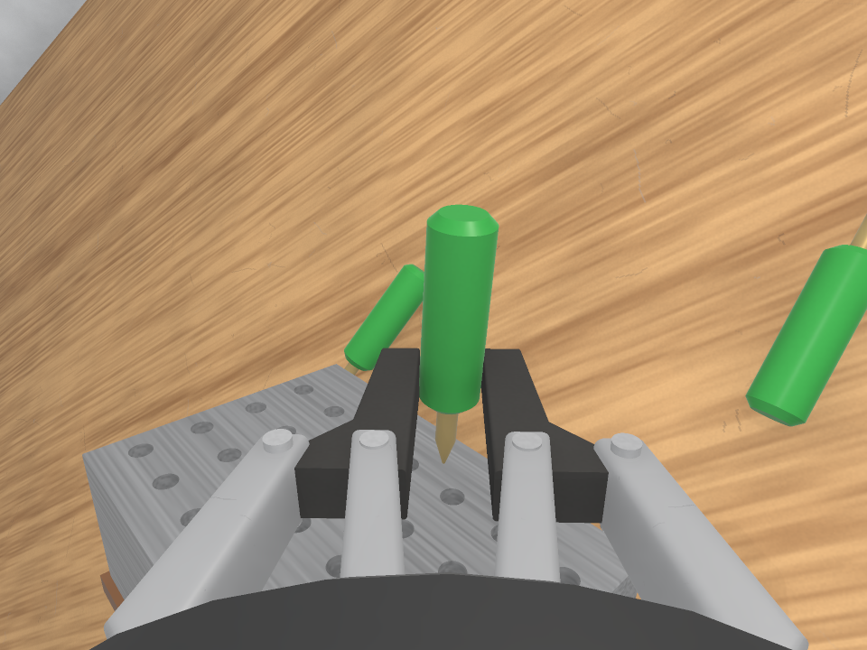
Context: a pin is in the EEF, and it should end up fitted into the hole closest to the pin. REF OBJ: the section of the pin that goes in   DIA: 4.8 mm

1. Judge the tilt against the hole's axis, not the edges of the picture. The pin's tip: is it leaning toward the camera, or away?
away
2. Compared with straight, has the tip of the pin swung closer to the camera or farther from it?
farther
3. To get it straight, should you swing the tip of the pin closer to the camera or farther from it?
closer
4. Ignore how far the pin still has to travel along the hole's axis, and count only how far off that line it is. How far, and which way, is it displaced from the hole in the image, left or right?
2.6 mm left
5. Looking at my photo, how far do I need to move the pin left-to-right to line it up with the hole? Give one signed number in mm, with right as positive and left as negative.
+2.6 mm
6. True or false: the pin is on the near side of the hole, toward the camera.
True
